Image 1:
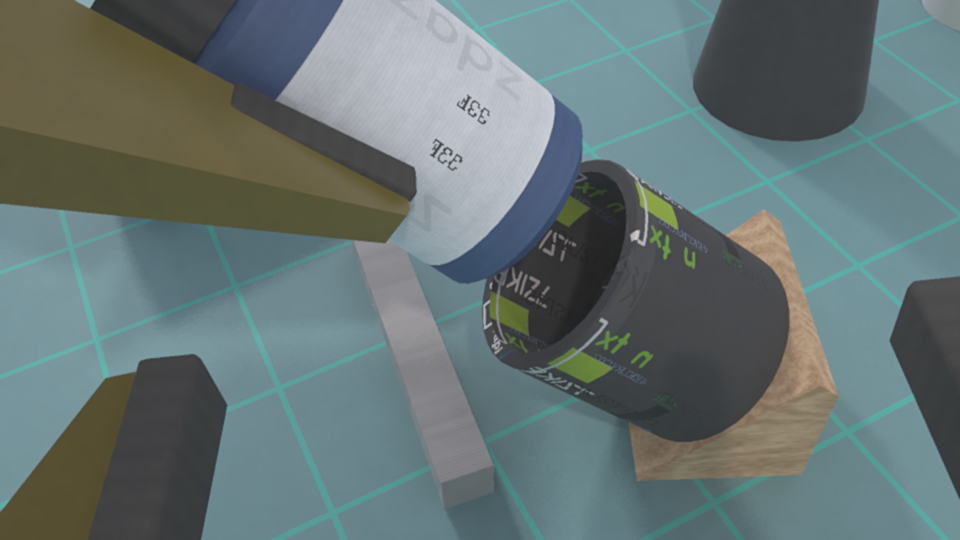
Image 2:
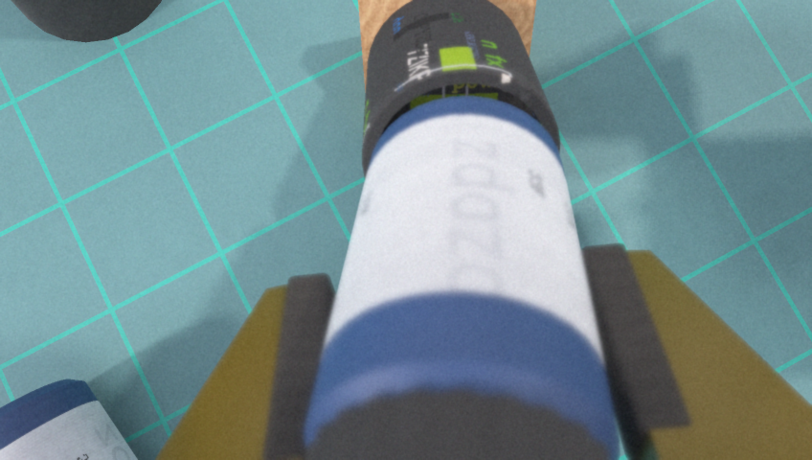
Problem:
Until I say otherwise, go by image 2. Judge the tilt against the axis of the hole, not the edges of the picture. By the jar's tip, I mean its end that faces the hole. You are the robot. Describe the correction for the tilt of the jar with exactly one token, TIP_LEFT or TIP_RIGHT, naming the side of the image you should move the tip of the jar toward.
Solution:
TIP_LEFT
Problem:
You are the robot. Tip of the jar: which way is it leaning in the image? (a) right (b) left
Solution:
a
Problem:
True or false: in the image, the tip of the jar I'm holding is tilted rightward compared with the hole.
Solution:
True
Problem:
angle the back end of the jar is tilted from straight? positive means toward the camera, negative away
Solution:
+2°
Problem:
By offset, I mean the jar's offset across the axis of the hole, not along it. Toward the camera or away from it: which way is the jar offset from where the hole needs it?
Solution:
Toward
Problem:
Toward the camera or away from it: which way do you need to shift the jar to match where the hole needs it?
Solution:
Away
